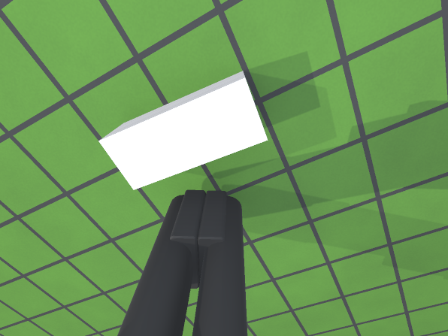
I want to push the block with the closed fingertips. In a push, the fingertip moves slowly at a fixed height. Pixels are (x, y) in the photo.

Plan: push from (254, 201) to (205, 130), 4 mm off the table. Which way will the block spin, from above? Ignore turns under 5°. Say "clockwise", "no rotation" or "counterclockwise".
counterclockwise
